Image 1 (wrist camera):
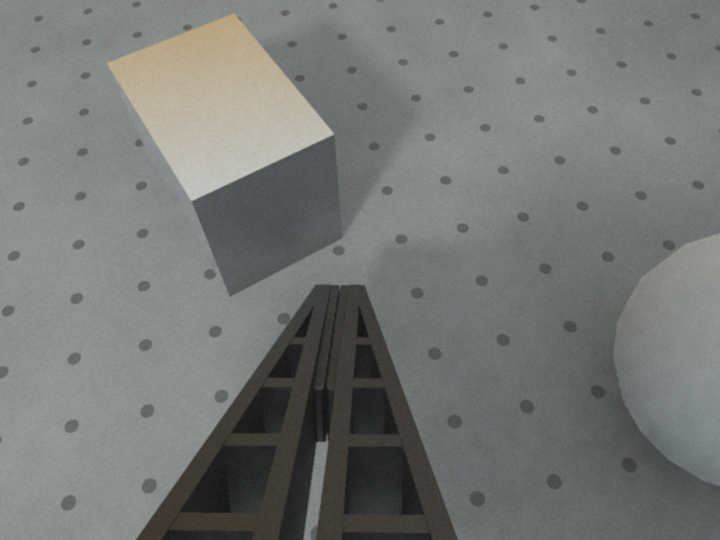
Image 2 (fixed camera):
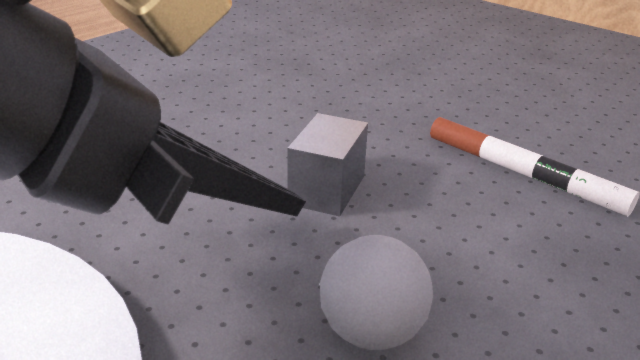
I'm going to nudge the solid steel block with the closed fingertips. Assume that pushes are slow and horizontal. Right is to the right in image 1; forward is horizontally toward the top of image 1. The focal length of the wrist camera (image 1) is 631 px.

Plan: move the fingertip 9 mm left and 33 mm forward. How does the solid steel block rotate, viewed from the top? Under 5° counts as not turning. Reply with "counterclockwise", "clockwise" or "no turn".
counterclockwise

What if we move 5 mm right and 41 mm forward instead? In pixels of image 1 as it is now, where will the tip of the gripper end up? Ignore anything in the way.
[364, 158]
